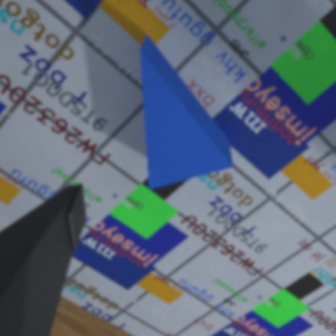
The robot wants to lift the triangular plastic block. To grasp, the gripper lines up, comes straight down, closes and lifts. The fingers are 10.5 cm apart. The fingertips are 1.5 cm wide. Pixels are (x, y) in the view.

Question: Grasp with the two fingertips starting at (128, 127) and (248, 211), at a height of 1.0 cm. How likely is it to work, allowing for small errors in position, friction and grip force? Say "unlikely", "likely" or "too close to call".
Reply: too close to call
